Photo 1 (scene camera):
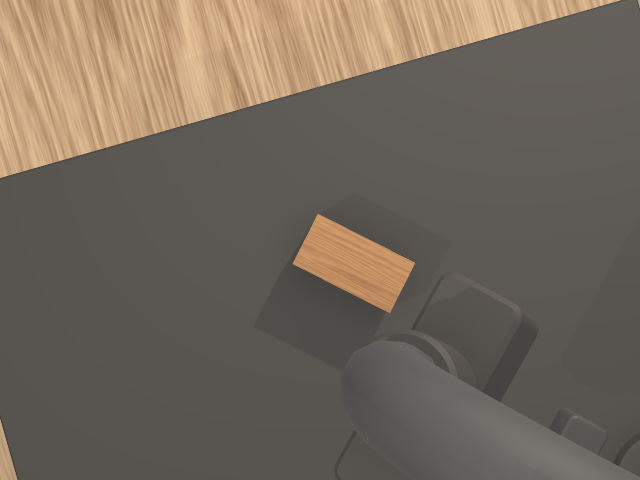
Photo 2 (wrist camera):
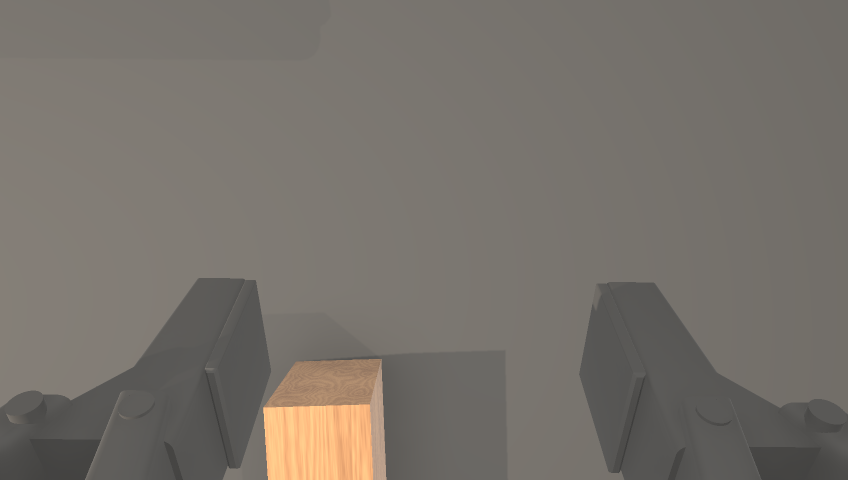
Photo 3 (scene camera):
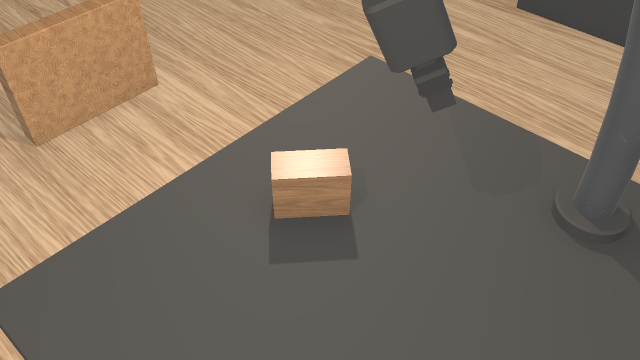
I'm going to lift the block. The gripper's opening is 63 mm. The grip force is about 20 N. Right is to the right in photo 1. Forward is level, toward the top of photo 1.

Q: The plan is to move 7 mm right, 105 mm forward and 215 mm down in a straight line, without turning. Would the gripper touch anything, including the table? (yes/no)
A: yes
